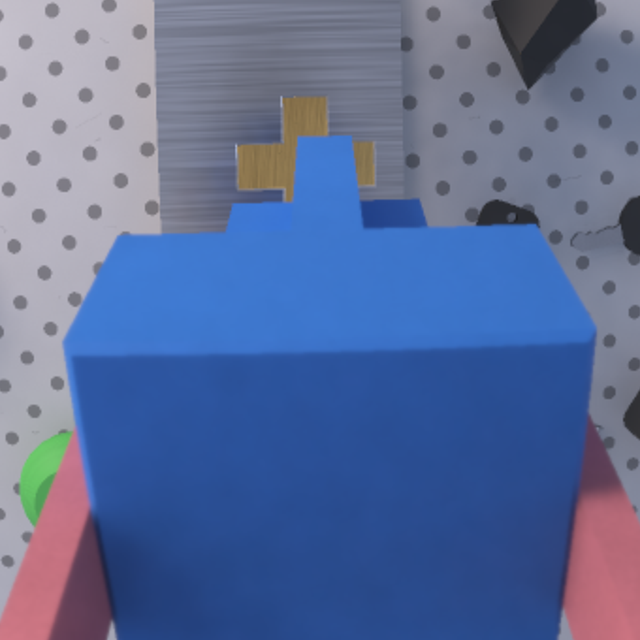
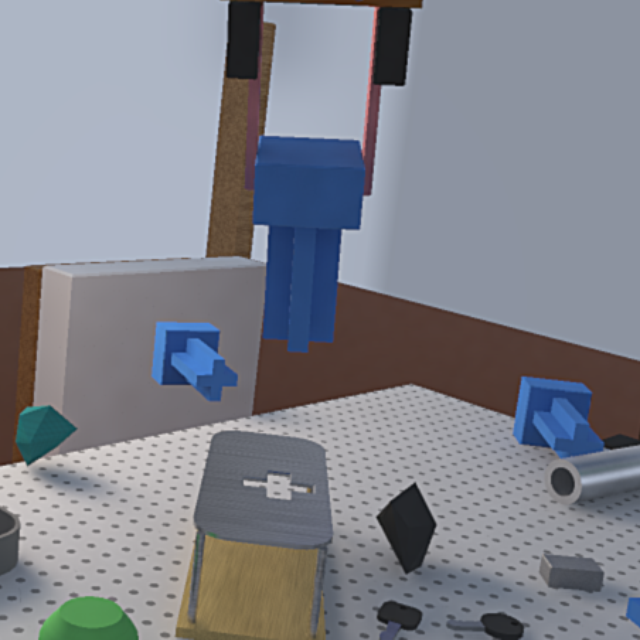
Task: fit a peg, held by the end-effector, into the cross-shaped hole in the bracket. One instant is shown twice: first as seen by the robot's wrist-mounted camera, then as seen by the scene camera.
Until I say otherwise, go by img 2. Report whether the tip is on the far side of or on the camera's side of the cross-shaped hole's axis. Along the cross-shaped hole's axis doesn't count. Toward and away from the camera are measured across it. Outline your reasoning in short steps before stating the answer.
Tip at [297, 336], cross-shaped hole at [278, 484]
Gap along the axis ≈ 89.4 mm
Pushed straight in, it lands at [279, 489]
Its miss has a component of 4.2 px towards the camera
Scale that way ≈ 0.64 px/mm
Offset = 4.2 / 0.64 = 6.6 mm
Answer: Camera's side

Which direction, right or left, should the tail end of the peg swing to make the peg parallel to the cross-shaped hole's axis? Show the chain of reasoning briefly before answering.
Tip at [297, 336]
50 mm back along its center line: [303, 251]
If it were straight, that would be at [308, 246]
The difference has a component of 4.5 px left
At about 1.87 px/mm, that's 4.5 / 1.87 = 2.4 mm
Its tail end leans asin(2.4 / 50) = 3° that way, so its tip points right
Answer: Right

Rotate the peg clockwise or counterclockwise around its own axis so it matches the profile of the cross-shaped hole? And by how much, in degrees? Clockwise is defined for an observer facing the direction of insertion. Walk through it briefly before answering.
Across its tip, its midline runs from [263, 334] to [332, 338]
Matched to the cross-shaped hole, that would run from [263, 334] to [332, 338]
So it's rolled about 0°
Answer: 0°

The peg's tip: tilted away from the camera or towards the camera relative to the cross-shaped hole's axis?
Away
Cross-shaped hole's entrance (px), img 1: [306, 165]
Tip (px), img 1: [326, 225]
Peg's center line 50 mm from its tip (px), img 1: [329, 335]
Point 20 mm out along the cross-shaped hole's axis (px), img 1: [309, 170]
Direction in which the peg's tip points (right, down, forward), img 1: [-0.02, -0.34, 0.94]
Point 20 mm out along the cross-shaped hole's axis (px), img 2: [282, 451]
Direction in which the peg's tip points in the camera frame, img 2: [-0.03, 0.91, 0.41]
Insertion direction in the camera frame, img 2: [-0.10, 0.98, 0.20]
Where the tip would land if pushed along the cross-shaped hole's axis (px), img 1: [308, 187]
